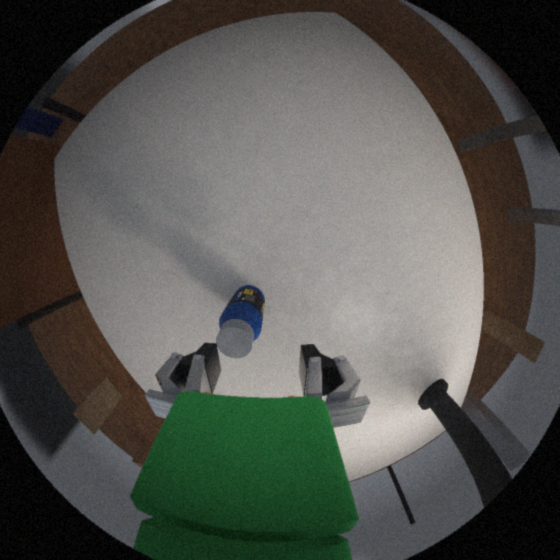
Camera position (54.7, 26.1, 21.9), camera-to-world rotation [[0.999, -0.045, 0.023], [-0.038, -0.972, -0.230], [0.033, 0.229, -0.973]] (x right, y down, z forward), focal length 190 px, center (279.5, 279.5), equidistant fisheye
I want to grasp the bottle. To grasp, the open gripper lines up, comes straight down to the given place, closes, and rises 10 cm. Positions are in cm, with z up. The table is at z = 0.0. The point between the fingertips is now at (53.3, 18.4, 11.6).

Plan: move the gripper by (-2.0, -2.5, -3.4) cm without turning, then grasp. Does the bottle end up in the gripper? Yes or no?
No

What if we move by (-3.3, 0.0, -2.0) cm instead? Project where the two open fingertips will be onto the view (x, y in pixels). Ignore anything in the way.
(187, 341) and (252, 345)

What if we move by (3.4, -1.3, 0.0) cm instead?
(270, 372) and (345, 368)
